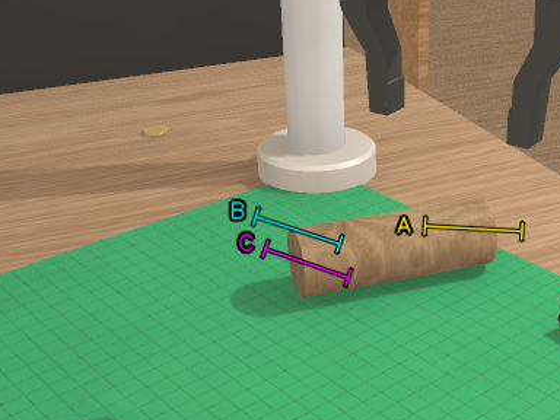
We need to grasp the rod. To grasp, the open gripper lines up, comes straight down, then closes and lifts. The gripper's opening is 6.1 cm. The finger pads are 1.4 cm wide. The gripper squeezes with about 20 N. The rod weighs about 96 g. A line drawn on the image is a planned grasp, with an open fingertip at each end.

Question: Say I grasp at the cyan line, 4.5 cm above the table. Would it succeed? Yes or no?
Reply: No
